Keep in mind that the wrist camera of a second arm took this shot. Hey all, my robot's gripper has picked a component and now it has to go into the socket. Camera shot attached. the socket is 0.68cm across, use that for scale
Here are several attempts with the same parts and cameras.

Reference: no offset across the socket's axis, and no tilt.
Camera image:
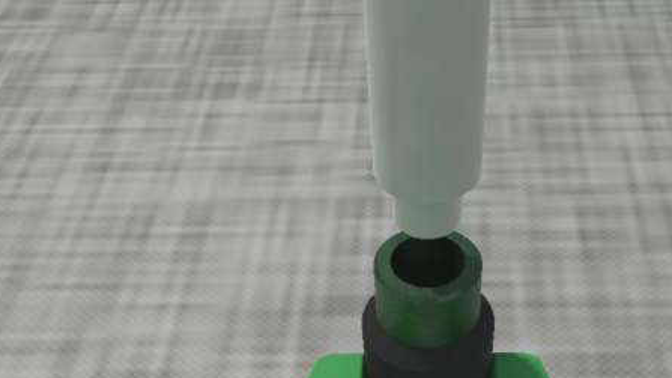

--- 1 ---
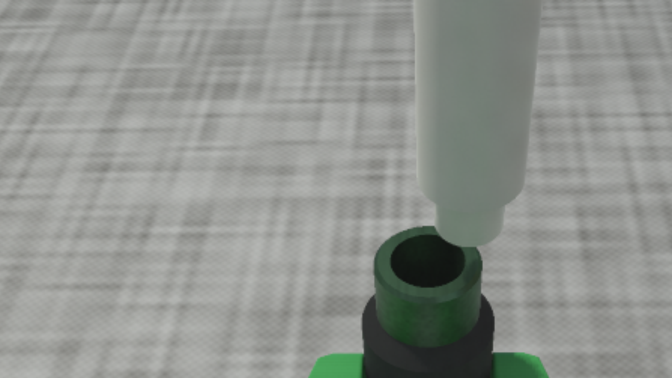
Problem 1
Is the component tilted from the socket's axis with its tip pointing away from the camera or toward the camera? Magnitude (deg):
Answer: 0°
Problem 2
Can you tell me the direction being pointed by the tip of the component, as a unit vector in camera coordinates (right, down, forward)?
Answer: [0.02, 0.59, 0.81]

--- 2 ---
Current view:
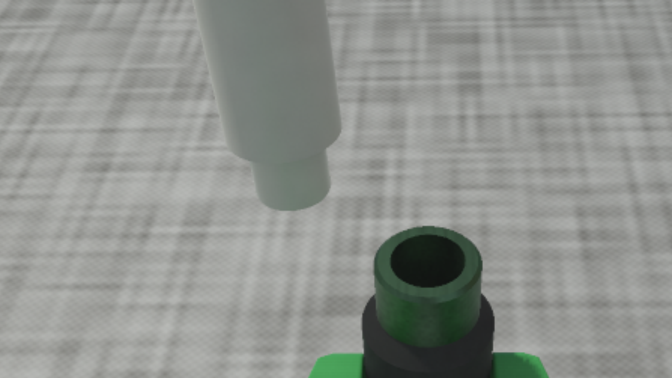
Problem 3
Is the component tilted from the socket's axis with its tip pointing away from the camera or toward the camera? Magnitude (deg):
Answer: Toward, 7°
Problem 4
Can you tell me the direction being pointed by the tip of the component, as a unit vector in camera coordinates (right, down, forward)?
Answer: [0.07, 0.67, 0.73]

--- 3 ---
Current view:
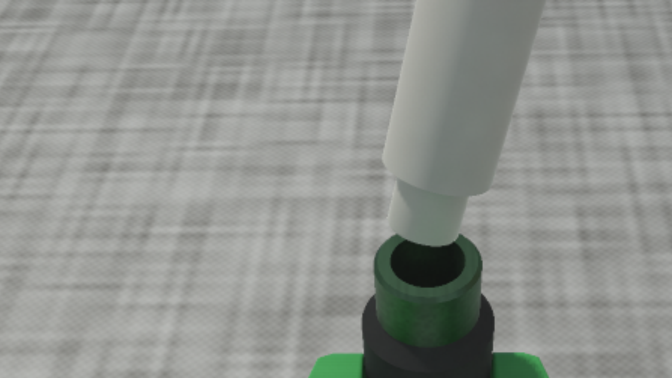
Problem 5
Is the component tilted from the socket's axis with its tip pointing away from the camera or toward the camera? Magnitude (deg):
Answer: Toward, 16°
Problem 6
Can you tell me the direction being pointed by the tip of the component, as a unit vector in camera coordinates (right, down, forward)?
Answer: [-0.22, 0.76, 0.61]

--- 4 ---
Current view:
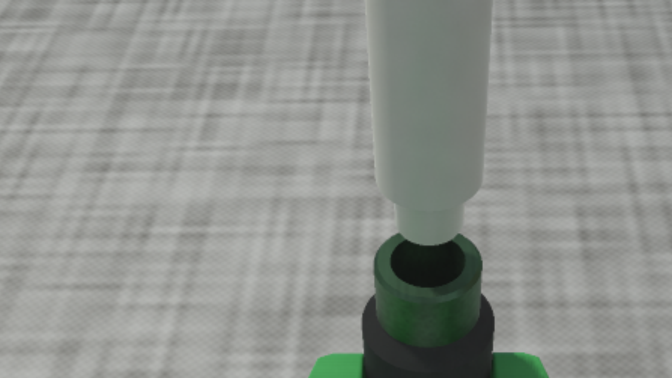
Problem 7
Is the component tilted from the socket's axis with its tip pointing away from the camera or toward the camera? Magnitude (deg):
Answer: 0°
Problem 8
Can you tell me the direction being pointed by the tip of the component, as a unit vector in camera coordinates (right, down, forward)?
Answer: [0.02, 0.58, 0.81]

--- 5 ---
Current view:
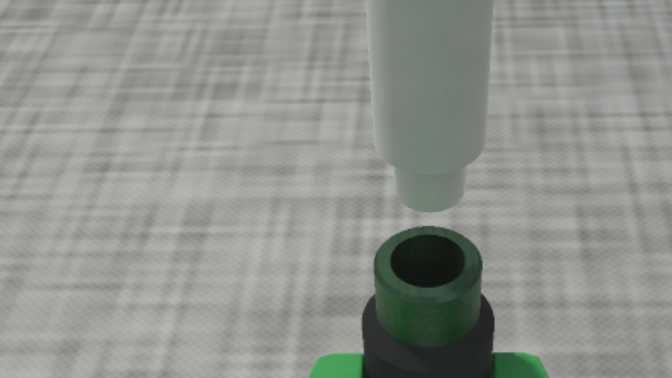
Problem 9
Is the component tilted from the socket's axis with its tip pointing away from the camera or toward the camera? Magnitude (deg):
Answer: 0°
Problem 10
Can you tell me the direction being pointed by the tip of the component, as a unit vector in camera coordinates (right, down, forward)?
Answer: [0.02, 0.59, 0.81]
